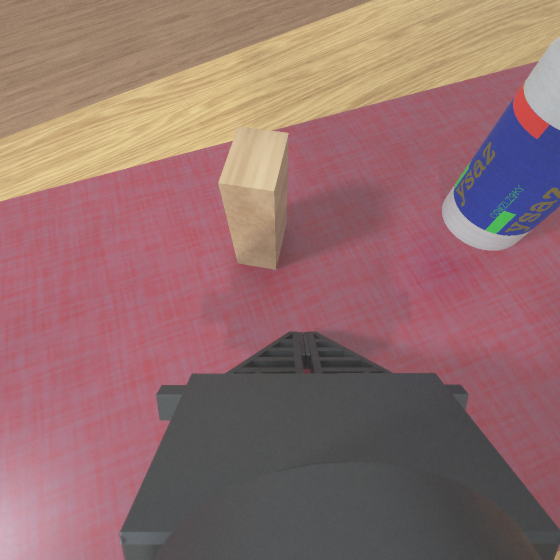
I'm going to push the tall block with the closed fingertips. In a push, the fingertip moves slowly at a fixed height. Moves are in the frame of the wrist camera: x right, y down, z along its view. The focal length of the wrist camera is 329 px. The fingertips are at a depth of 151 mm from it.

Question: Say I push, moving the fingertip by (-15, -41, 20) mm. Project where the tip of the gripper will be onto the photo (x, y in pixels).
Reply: (270, 253)

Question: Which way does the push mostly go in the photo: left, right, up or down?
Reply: up

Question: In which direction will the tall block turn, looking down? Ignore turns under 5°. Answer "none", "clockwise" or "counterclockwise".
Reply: none

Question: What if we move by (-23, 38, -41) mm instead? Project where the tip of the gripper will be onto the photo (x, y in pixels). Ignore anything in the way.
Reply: (241, 474)
